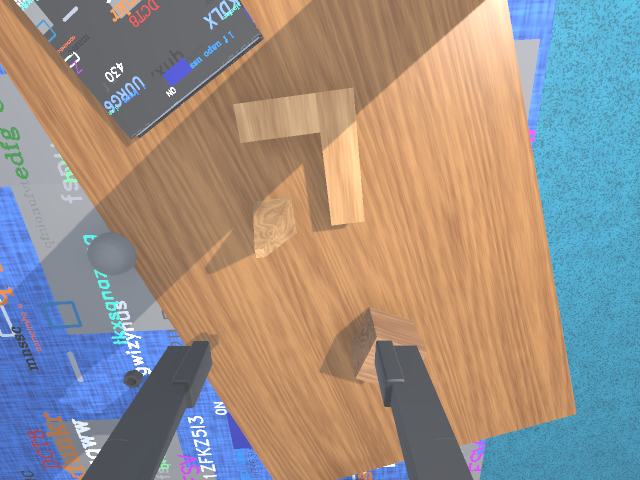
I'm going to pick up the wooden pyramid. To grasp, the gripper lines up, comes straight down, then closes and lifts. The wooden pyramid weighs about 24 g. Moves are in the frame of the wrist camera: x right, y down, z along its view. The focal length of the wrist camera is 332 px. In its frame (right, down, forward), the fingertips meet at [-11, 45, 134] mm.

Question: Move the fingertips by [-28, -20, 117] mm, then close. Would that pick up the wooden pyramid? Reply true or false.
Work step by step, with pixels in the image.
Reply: Open fingertips: [225, 273] and [312, 273]
Their height above the table: 61 mm
Way in: clear.
Between the pads: nothing. They close 14 mm to the side of it.
Answer: false
